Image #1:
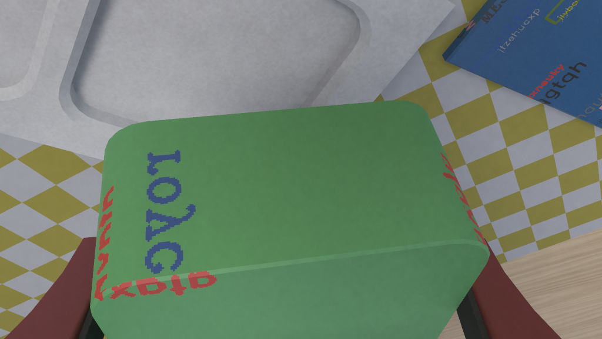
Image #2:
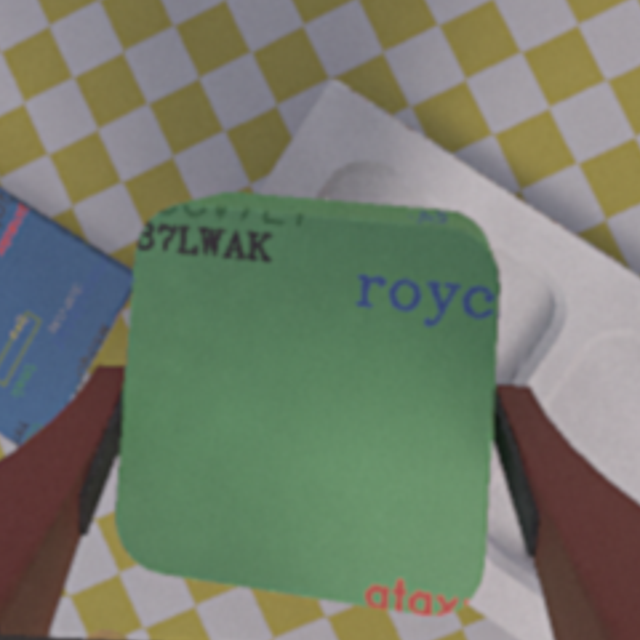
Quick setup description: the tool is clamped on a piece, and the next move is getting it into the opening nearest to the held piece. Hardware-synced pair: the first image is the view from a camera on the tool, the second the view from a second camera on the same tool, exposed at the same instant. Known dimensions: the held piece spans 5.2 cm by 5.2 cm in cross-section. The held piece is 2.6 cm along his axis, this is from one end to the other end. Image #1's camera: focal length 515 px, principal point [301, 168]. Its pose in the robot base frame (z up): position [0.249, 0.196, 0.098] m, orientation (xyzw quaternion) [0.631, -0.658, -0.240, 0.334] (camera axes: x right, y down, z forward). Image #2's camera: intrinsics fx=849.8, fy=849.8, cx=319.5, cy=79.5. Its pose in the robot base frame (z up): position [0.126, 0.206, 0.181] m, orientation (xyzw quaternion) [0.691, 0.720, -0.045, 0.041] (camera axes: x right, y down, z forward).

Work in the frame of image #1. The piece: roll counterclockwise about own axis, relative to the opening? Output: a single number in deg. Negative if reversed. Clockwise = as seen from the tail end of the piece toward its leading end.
29

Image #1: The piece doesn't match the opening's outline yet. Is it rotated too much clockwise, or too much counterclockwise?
It's rotated too much counterclockwise.

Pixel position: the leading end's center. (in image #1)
[273, 208]

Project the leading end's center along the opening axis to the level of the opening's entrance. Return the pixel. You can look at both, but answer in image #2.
[347, 301]

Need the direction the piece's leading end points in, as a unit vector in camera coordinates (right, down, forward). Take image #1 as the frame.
[-0.17, -0.77, 0.62]

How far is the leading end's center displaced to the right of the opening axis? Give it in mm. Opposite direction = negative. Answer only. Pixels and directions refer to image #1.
9.7

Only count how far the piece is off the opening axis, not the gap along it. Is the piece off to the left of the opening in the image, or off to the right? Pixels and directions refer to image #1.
It's off to the right.

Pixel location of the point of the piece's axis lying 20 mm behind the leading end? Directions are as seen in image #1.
[289, 307]

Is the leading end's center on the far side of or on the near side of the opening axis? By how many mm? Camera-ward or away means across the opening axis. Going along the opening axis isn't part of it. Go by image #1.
Far side, 5.4 mm

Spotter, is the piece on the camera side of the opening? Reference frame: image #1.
No

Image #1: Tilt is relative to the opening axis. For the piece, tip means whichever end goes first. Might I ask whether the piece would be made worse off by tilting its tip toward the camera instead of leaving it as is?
Yes

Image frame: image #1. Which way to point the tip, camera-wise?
Away from the camera.

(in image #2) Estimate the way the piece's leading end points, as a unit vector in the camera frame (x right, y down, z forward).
[0.15, 0.06, 0.99]

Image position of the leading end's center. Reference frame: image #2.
[328, 354]

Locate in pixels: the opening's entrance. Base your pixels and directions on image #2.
[392, 330]

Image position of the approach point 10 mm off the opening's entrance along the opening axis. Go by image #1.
[215, 100]

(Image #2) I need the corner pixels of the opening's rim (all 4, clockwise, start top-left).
[354, 154], [572, 298], [430, 509], [220, 361]

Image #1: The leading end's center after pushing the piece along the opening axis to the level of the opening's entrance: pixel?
[258, 87]

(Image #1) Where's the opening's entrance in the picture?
[214, 71]

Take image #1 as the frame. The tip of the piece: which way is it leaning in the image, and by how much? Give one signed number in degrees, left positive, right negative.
2°

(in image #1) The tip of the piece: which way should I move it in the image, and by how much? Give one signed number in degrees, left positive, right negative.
-2°

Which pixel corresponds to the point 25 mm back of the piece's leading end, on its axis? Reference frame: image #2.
[303, 401]

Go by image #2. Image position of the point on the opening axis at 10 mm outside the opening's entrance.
[390, 345]

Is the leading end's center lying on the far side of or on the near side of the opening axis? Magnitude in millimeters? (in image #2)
Near side, 3.6 mm

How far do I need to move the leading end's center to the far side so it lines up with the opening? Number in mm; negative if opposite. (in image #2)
3.6
